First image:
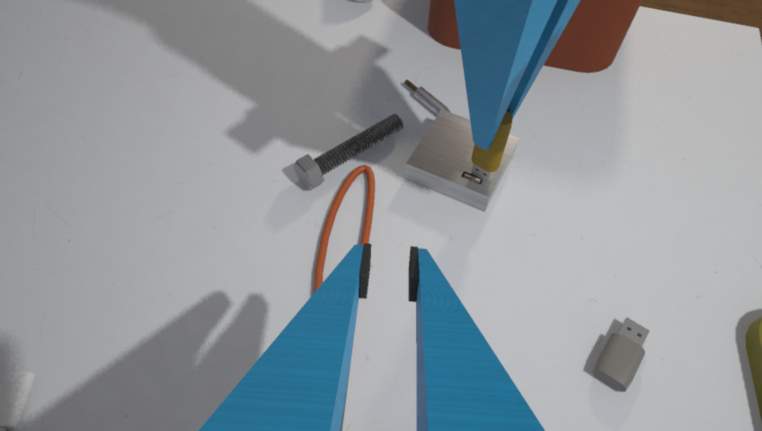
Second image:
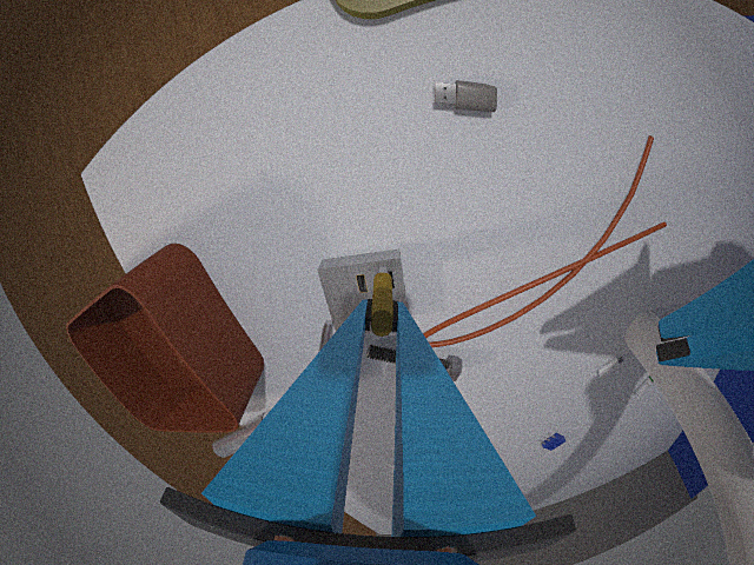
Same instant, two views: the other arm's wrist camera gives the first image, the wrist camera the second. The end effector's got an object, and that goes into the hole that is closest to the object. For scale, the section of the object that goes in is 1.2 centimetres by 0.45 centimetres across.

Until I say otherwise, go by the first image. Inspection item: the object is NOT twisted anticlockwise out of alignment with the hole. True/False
True
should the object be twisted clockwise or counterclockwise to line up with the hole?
counterclockwise
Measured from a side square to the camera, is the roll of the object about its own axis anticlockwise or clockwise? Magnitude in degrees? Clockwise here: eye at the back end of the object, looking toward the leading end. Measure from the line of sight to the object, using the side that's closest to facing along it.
Clockwise, 22 deg
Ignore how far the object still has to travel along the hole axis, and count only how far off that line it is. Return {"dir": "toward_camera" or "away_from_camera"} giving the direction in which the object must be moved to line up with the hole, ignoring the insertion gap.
{"dir": "toward_camera"}
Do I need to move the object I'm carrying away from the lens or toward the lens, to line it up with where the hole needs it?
I need to move it toward the lens.
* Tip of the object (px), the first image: (481, 175)
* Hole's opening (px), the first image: (472, 177)
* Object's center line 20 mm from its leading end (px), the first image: (487, 153)
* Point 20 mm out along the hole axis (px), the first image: (477, 154)
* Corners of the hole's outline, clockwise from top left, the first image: (463, 170), (483, 178), (480, 184), (460, 176)
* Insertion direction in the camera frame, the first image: [-0.01, 0.57, 0.82]
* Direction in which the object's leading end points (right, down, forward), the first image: [0.00, 0.55, 0.84]
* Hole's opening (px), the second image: (389, 280)
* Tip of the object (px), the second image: (382, 275)
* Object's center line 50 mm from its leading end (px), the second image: (382, 323)
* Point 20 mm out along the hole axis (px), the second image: (389, 297)
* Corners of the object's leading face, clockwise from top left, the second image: (379, 266), (386, 266), (385, 283), (378, 283)
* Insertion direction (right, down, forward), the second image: [0.05, -0.48, 0.88]
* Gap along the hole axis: 0.2 mm
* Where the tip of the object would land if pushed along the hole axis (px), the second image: (382, 275)
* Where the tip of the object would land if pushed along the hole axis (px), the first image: (481, 176)
